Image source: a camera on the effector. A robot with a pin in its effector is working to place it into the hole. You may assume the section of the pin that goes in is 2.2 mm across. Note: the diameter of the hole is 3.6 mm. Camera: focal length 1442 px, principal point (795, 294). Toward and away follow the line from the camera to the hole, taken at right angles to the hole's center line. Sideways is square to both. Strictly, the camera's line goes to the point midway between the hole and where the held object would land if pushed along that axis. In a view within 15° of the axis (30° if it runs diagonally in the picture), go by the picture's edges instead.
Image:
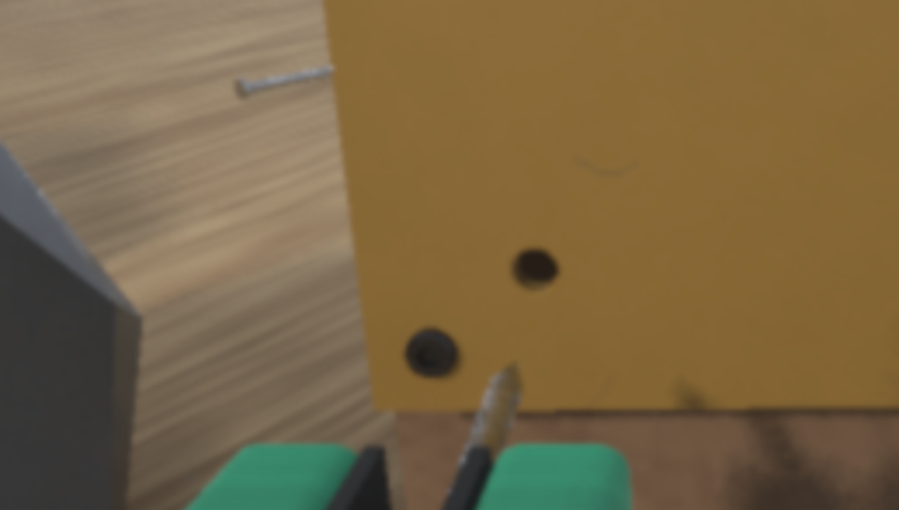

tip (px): (514, 363)
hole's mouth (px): (535, 271)
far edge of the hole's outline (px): (526, 290)
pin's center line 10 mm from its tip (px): (486, 443)
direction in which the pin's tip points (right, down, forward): [0.00, -0.44, 0.90]
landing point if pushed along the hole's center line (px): (563, 257)
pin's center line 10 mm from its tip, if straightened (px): (484, 429)

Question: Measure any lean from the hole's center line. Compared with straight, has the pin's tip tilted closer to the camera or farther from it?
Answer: Closer to the camera.

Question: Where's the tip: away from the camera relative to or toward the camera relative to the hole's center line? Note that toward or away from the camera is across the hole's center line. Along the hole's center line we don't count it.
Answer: toward

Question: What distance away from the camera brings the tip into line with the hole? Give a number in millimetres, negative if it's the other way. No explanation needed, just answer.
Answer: 2.1

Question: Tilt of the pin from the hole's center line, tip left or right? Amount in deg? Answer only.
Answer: left, 2°

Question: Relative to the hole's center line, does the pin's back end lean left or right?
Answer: right
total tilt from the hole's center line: 5°
